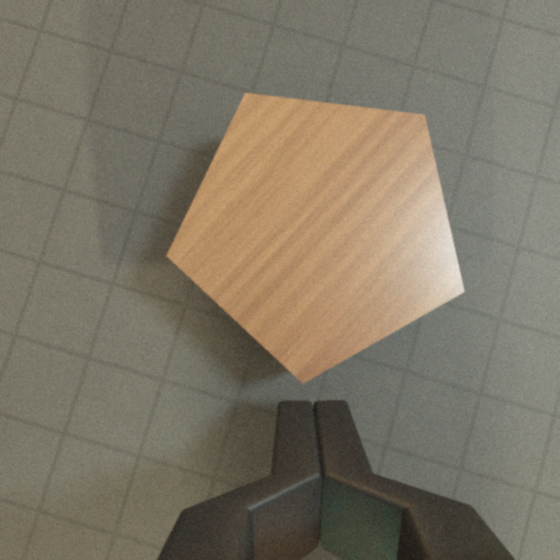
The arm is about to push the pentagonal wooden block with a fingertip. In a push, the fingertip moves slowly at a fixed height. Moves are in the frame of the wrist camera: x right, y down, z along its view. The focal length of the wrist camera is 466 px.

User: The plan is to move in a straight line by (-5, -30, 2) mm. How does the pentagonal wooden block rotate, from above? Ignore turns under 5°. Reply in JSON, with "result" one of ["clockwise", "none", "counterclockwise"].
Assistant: {"result": "clockwise"}

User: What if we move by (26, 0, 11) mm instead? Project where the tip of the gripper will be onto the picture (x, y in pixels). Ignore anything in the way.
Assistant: (396, 422)
